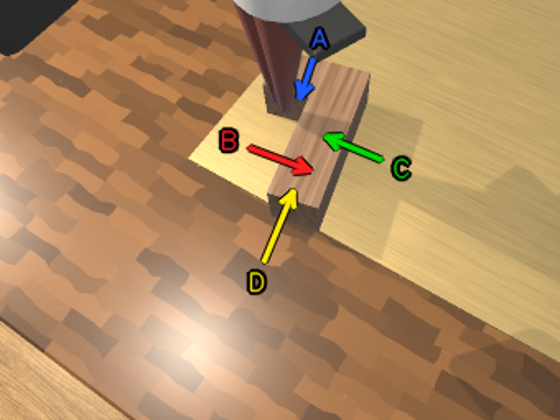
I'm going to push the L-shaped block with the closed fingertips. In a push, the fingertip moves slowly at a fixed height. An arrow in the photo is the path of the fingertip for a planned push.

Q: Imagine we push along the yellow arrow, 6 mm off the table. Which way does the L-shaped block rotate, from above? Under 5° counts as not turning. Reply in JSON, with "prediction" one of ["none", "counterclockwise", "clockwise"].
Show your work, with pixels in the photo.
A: The push goes from [264, 261] to [293, 192].
In the photo, it goes mostly up.
The center of mass is at [315, 129]. Projected to the push's height, it's at [315, 137].
The push's line passes through the center of mass.
Pushing up, through the center of mass, slides it with almost no turn.
Answer: {"prediction": "none"}
